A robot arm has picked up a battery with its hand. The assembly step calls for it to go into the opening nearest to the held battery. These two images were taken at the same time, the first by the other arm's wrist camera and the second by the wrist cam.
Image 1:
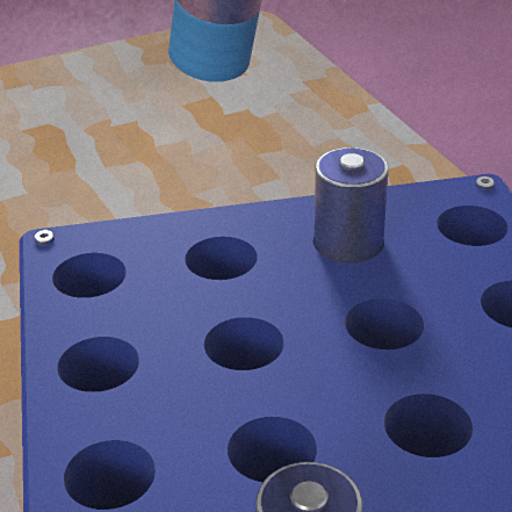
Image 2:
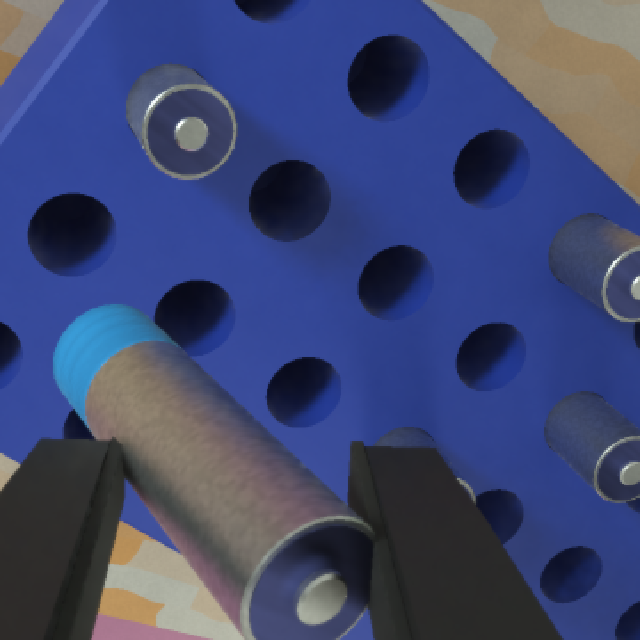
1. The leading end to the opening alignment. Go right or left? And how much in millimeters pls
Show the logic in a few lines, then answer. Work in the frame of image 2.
Leading end at (106, 355), opening at (72, 235)
Gap along the axis ≈ 45.0 mm
Pushed straight in, it lands at (79, 243)
Its miss has a component of 5.2 px right
Scale that way ≈ 6.04 px/mm
Offset = 5.2 / 6.04 = 0.9 mm
Answer: 0.9 mm left

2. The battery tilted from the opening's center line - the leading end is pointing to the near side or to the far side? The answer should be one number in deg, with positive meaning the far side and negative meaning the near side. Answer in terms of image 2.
-4

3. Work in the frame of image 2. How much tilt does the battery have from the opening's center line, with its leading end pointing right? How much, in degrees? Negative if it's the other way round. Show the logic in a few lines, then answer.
Leading end at (106, 355)
50 mm back along its center line: (316, 592)
If it were straight, that would be at (168, 616)
The difference has a component of 152.7 px right
At about 12.09 px/mm, that's 152.7 / 12.09 = 12.6 mm
Its rear end leans asin(12.6 / 50) = 15° that way, so its leading end points left
Answer: -15

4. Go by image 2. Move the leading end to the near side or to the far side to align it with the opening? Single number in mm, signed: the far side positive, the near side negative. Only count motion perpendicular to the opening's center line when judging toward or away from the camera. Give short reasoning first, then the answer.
Image 2: leading end at (106, 355), opening at (72, 235)
Image 1: leading end at (209, 57), opening at (221, 257)
Let g be the gap along the axis, d the offset away from image 2's camera, and s the offset to the right in image 2
s ≈ 0.9 mm
In image 2 it looks 15.7 mm out along the axis: 0.32 g + 0.95 d - 0.01 s = 15.7
In image 1 it looks 35.0 mm out along the axis: 0.8 g - 0.5 d - 0.34 s = 35.0
Solving: g = 45.0 mm, d = 1.4 mm
Answer: -1.4
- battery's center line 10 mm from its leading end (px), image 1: (216, 8)
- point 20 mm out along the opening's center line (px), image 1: (216, 173)
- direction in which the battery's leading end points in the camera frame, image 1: [-0.16, 0.63, 0.76]
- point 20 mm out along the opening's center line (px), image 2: (81, 276)
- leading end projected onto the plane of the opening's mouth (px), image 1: (220, 263)
